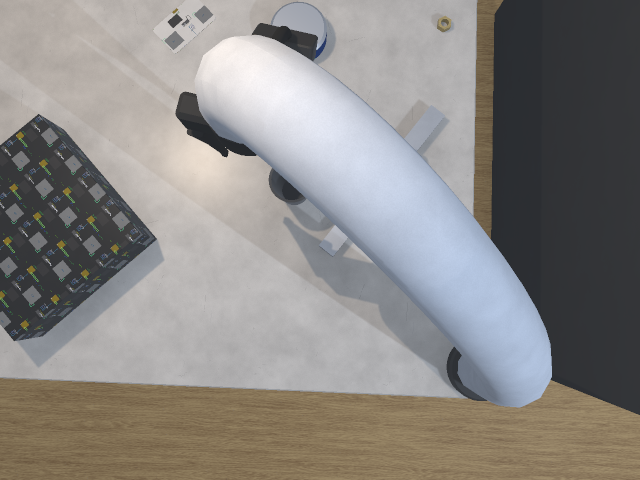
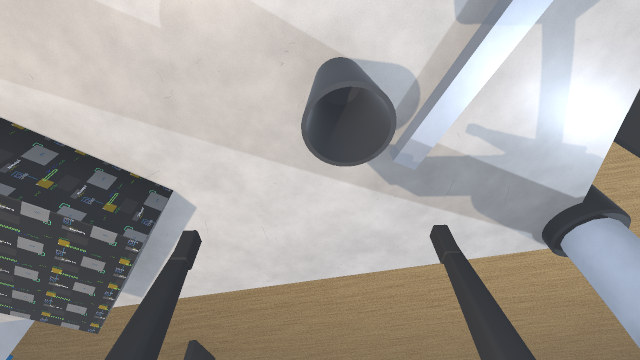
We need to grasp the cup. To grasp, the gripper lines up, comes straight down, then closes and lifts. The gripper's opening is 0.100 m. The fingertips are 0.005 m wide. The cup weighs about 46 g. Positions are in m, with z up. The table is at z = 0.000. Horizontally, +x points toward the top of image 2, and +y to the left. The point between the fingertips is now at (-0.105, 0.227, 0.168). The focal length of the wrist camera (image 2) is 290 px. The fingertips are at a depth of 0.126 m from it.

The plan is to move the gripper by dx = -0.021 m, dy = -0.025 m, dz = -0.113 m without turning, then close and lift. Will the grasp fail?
Yes.
